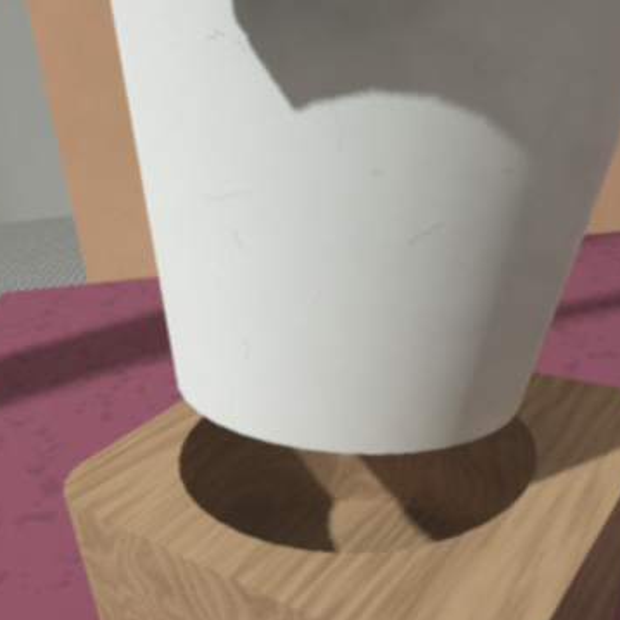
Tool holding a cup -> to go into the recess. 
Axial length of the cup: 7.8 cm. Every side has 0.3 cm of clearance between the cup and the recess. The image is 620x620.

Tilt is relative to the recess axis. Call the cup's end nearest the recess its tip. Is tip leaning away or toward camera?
toward
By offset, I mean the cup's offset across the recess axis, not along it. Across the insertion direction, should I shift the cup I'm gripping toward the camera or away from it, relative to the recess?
I should shift it away from the camera.
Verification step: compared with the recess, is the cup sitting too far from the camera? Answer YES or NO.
NO
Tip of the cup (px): (343, 376)
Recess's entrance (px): (349, 442)
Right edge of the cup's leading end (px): (515, 385)
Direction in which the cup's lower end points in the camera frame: [0.00, 0.88, 0.48]
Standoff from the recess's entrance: 12.3 mm
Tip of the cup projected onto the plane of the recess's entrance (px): (345, 446)
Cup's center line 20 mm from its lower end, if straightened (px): (340, 241)
